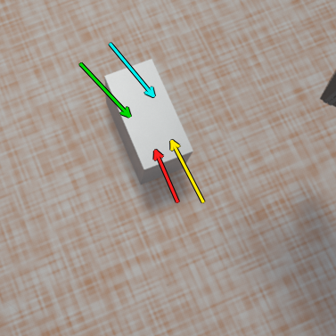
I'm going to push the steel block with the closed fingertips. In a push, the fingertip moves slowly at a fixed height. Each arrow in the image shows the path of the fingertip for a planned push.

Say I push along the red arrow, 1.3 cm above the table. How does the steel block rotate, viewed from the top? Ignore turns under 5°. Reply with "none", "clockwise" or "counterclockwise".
none

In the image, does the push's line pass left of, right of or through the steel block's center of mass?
Through it

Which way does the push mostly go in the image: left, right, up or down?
up

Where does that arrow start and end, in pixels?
From (177, 201) to (155, 151)
